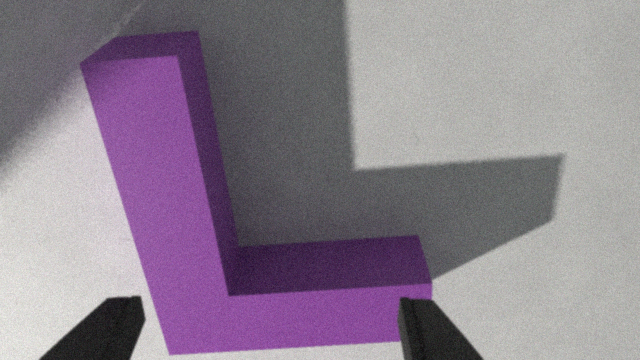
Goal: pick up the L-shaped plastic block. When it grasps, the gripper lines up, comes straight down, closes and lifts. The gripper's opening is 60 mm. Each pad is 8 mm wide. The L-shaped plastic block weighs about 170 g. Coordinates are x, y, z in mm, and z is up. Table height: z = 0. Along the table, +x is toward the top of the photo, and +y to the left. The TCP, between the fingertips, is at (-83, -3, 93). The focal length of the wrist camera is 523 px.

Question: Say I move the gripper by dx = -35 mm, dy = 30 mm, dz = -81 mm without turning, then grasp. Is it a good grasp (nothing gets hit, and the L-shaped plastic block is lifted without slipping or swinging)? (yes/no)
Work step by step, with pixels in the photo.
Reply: Open fingertips: (141, 231) and (289, 232)
Their height above the table: 12 mm
Way in: clear.
The fingers overlap it by 20 mm from their tips.
Width at the pads: 30 mm
Once gripped, the pads press on it about 5° from head-on.
Weight: about 170 g
Center of mass: (243, 241), 20 mm horizontally from the middle of where it's gripped
The pads can hold that.
Answer: yes
